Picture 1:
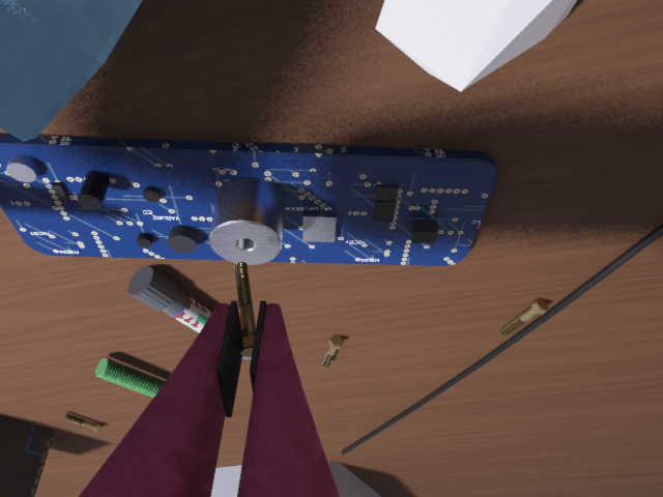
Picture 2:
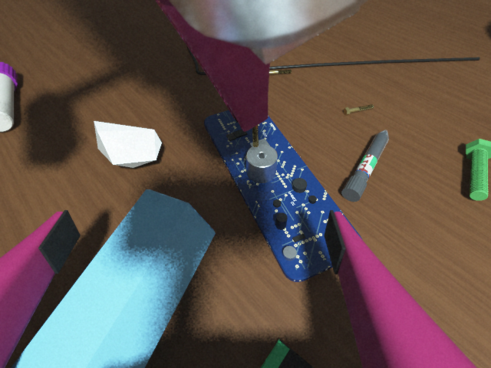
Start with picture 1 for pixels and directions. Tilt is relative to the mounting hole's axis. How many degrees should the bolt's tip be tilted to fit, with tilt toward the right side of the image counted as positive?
12°

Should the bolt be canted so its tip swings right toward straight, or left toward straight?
Right

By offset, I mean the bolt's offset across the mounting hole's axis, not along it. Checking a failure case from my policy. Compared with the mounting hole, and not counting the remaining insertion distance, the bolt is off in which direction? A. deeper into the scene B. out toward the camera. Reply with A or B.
B

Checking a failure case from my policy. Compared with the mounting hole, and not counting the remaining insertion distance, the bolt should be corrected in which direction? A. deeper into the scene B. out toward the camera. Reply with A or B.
A
